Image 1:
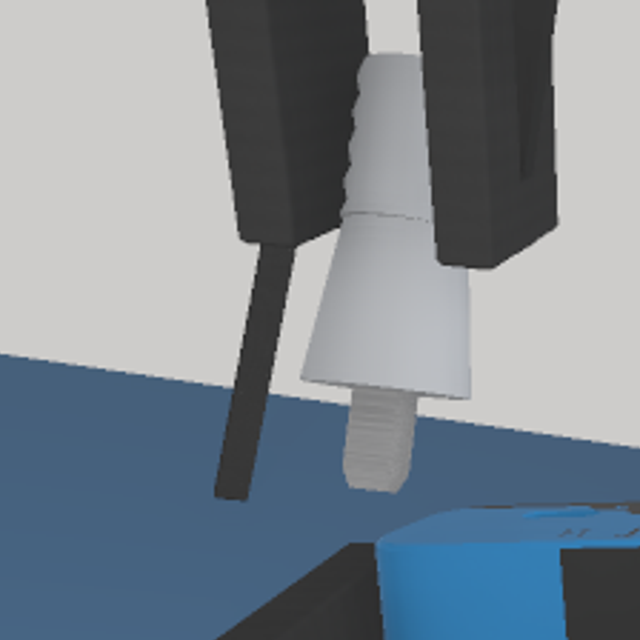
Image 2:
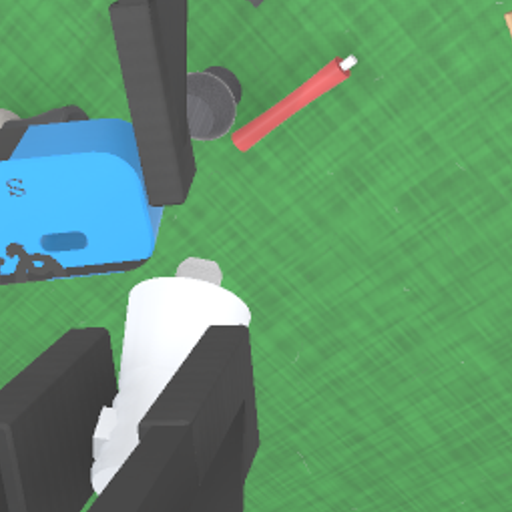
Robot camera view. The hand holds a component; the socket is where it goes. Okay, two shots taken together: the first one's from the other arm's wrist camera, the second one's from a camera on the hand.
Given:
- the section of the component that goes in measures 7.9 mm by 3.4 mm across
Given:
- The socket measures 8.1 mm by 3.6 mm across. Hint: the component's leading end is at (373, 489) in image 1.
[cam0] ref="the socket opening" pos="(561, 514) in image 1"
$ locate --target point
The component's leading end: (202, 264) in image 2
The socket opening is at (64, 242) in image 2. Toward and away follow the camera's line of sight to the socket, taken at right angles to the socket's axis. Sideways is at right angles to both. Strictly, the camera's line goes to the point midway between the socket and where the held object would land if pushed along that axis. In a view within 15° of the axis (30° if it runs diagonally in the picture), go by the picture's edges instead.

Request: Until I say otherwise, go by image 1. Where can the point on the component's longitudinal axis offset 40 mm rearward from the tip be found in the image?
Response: (415, 146)

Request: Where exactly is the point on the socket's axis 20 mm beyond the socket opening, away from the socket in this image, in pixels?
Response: (546, 331)

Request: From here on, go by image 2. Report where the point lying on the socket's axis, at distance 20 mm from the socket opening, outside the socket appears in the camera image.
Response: (38, 303)

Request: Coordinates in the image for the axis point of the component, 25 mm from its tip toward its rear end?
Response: (174, 366)

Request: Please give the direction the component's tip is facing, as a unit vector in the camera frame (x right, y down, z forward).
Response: [0.03, -0.70, 0.71]

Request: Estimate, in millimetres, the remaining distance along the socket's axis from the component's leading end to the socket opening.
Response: 2.4 mm

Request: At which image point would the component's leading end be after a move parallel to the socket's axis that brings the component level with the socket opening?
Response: (203, 257)

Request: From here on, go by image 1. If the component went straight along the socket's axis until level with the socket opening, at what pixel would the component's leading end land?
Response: (375, 510)

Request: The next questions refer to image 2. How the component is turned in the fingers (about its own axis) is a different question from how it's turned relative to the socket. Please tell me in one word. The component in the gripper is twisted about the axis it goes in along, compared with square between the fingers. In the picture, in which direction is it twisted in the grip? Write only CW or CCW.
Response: CW

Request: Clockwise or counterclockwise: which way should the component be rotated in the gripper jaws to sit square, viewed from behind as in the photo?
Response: Counterclockwise

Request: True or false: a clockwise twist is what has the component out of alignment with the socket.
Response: True

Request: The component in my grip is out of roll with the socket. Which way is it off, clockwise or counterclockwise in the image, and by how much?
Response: Clockwise, by 16.1°.

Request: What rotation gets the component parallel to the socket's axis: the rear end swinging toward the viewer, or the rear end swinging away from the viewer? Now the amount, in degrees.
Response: toward, 12.7°

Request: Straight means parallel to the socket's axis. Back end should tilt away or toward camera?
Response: toward

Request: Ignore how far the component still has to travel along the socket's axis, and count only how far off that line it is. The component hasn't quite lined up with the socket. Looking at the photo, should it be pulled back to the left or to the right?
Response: It should be pulled back to the left.

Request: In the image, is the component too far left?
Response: No
